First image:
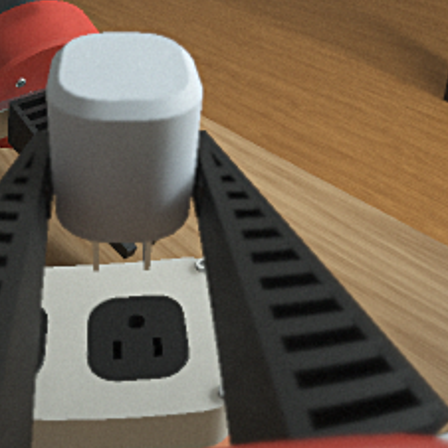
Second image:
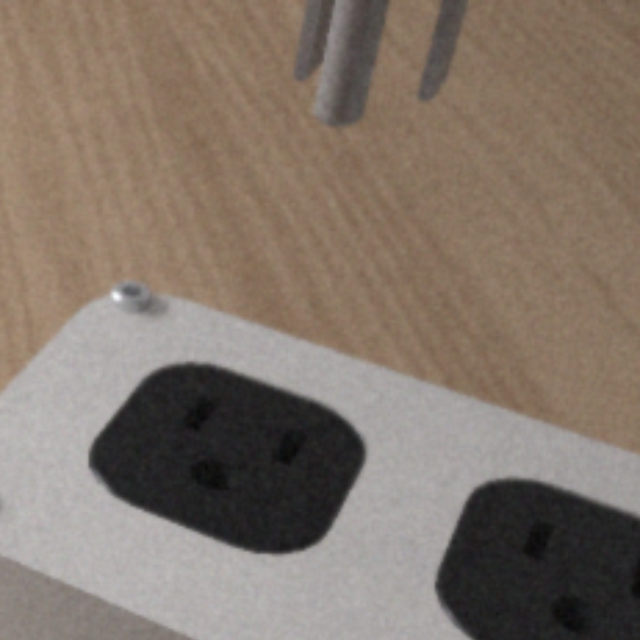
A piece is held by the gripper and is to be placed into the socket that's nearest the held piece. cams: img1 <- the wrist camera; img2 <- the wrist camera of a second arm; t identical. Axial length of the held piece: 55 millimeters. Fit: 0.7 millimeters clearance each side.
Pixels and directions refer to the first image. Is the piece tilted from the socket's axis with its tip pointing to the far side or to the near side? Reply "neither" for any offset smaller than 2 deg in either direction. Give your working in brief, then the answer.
If it were straight, the piece would be seen about 44° from end-on
It's seen about 43° from end-on
Its back end leans 44 - 43 = 1° to the near side, so its tip points to the far side
=> neither
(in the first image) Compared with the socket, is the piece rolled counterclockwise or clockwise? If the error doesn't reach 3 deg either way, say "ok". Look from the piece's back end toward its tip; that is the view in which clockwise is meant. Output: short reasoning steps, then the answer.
Across its tip, its midline runs from (93, 249) to (147, 248)
Matched to the socket, that would run from (93, 249) to (147, 248)
So it's rolled about 0°
=> ok
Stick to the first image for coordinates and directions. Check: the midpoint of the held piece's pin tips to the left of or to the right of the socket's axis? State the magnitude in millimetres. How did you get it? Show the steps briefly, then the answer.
Tip at (120, 249), socket at (136, 335)
Gap along the axis ≈ 44.1 mm
Pushed straight in, it lands at (132, 340)
Its miss has a component of 5.2 px left
Scale that way ≈ 3.13 px/mm
Offset = 5.2 / 3.13 = 1.7 mm
=> left, 1.7 mm
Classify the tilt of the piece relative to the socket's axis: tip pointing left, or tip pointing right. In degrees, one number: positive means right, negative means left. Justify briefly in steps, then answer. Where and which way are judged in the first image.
Tip at (120, 249)
50 mm back along its center line: (123, 83)
If it were straight, that would be at (101, 83)
The difference has a component of 21.6 px right
At about 4.74 px/mm, that's 21.6 / 4.74 = 4.6 mm
Its back end leans asin(4.6 / 50) = 5° that way, so its tip points left
=> -5
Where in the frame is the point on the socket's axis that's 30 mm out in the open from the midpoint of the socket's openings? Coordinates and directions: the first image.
(130, 277)
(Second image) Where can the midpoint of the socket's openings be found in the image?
(230, 450)
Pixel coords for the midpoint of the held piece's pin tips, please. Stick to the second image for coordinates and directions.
(354, 98)
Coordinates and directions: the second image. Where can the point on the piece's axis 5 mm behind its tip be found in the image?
(366, 44)
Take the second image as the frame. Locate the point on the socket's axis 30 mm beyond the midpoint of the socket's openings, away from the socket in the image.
(295, 233)
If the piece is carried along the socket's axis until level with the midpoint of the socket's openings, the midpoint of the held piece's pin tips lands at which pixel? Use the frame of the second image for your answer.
(245, 448)
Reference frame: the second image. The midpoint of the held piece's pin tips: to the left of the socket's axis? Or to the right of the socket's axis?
right
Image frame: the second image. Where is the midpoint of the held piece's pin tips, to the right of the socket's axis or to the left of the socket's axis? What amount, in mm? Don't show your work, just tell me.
right, 1.8 mm
